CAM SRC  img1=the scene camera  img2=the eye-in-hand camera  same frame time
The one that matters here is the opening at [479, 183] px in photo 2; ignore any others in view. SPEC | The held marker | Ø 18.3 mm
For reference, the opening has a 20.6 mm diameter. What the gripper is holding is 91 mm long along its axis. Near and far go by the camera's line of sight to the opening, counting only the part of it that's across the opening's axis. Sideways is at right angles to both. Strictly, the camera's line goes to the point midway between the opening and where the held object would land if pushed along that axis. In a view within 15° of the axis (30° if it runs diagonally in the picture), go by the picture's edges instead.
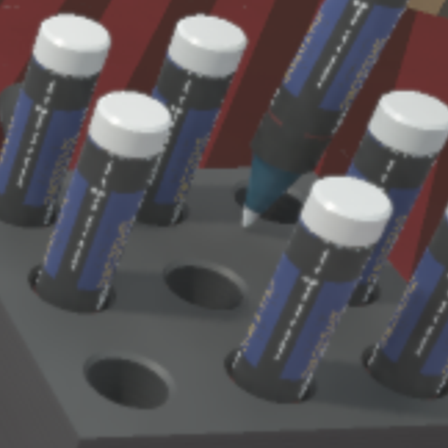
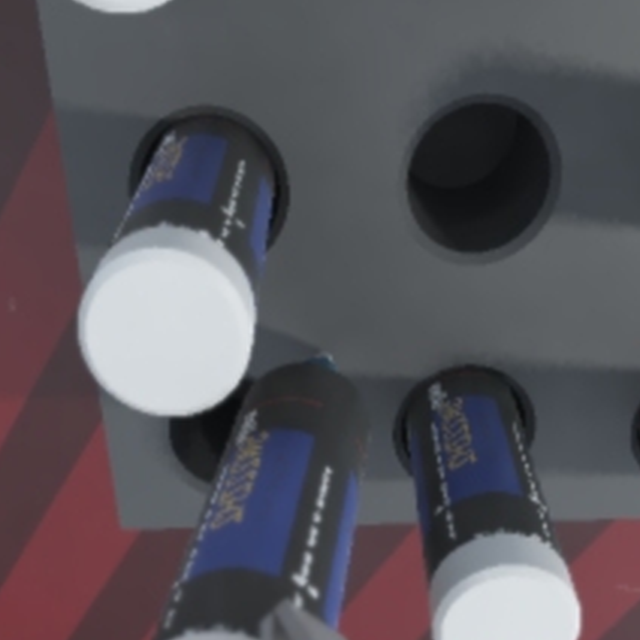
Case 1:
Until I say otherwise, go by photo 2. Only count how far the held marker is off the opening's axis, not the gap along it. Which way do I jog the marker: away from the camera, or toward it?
toward
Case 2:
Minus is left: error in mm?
-27 mm
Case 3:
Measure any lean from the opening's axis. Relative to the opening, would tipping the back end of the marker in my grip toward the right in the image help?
Yes
